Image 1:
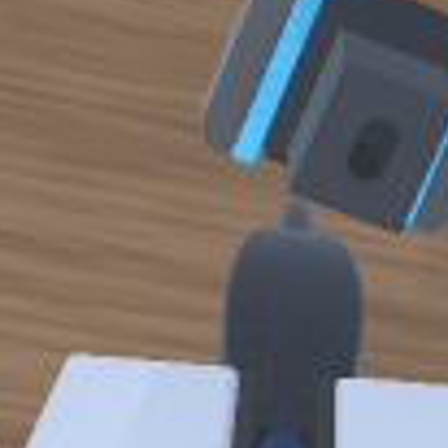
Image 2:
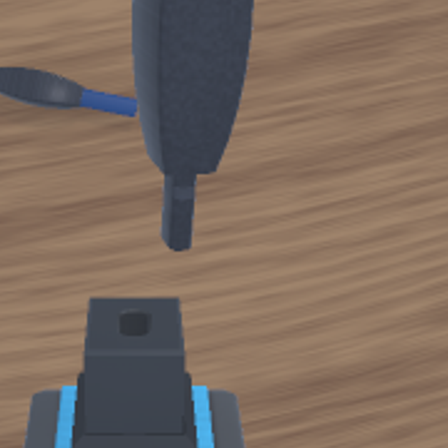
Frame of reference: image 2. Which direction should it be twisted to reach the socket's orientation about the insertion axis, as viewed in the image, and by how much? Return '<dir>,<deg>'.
clockwise,15
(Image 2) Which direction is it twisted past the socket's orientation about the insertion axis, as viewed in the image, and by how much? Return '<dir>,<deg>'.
counterclockwise,15
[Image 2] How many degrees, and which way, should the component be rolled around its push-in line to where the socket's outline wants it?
15° clockwise.
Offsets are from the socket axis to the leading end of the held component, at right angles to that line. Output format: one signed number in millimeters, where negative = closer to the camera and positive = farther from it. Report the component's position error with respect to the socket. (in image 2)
6.2
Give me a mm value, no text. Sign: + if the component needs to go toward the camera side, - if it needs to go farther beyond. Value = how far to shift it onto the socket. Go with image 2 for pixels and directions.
6.2
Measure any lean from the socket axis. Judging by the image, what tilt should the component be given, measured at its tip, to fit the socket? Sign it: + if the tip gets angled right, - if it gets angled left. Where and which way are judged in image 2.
3°
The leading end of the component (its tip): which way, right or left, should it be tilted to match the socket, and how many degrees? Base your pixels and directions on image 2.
Right, 3°
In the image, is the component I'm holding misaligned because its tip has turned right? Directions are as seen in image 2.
No
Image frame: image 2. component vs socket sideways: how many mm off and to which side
4.1 mm, right
